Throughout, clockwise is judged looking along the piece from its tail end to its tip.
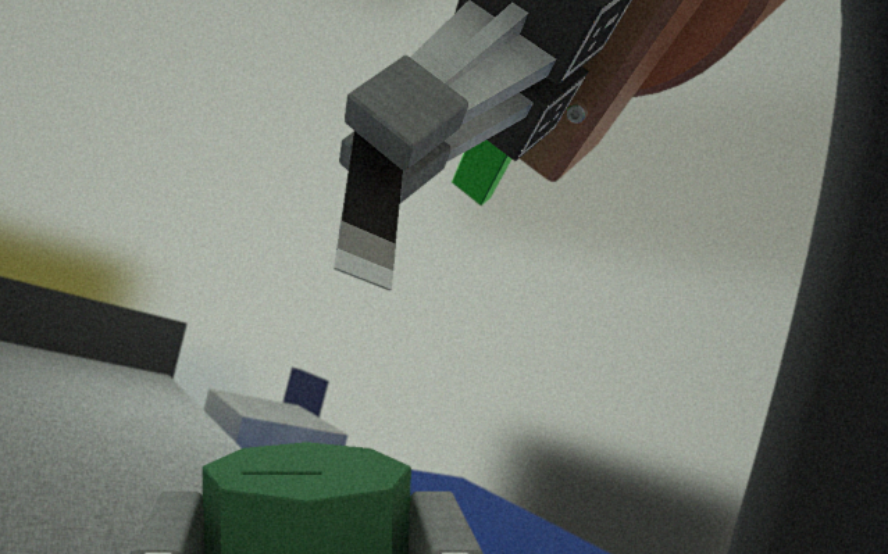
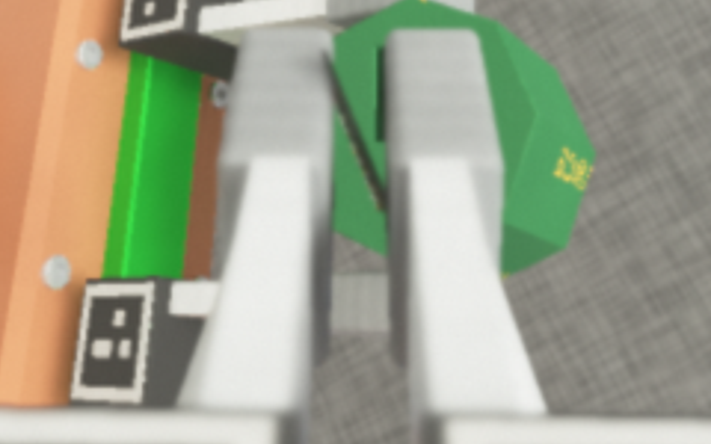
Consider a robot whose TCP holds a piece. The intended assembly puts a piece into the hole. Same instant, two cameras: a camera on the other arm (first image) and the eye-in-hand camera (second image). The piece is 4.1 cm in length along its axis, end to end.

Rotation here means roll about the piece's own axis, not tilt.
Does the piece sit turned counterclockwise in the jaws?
Yes

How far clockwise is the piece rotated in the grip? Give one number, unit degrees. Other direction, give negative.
-24
